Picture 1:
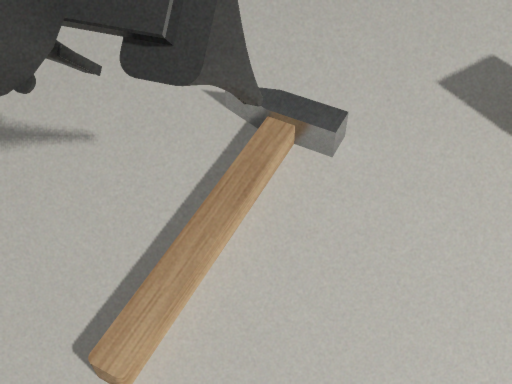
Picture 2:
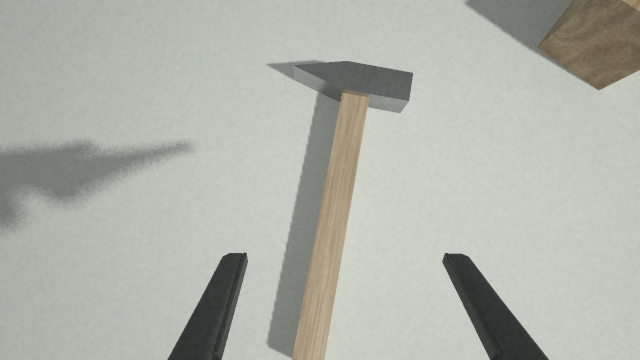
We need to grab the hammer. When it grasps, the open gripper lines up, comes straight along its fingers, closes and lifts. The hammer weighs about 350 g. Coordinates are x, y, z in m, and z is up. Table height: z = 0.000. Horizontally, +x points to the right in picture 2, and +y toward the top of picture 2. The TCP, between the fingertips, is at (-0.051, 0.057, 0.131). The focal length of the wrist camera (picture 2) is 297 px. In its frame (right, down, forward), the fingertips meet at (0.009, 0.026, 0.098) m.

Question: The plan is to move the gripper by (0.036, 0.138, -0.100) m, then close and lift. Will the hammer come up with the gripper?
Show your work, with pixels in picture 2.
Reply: Open fingertips: (334, 53) and (422, 54)
Their height above the table: 0.031 m
Way in: clear.
Between the pads: nothing. They close 0.010 m to the side of it.
Answer: No

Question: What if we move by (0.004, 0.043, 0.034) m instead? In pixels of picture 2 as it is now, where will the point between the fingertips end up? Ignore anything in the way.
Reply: (374, 87)

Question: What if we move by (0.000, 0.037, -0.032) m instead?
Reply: (337, 168)
